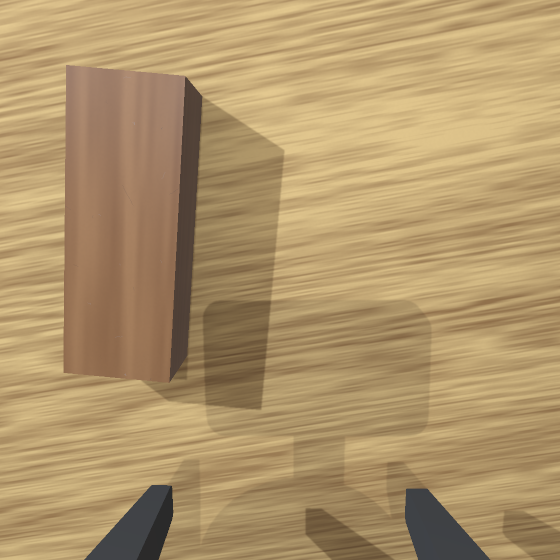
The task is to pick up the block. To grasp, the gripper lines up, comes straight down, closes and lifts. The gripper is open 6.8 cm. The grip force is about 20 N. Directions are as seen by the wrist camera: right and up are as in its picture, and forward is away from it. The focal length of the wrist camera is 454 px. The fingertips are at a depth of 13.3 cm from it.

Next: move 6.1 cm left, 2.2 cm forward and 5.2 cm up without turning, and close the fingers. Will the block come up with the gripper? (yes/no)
yes

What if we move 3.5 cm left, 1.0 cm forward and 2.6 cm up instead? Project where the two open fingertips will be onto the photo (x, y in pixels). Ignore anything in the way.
(69, 402) and (285, 404)

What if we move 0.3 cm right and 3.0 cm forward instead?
(200, 459) and (390, 461)

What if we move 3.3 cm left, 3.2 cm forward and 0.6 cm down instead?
(104, 474) and (290, 476)

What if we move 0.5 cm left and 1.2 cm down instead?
(156, 540) and (388, 543)
